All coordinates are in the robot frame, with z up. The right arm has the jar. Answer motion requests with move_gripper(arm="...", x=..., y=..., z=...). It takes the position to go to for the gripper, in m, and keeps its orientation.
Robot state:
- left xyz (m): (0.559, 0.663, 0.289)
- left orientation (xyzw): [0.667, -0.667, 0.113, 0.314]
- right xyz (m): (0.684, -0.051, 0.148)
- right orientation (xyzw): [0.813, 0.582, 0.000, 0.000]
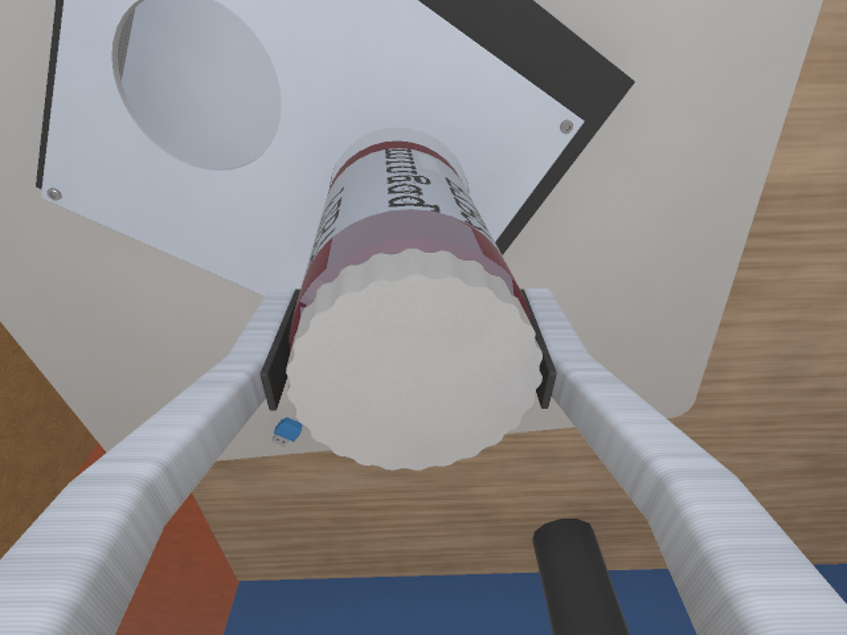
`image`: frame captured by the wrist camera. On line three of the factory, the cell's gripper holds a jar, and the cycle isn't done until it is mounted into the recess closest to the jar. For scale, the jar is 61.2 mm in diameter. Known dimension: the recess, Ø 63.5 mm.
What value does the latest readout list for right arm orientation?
[0.813, 0.582, 0.000, 0.000]

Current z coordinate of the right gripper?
0.148 m
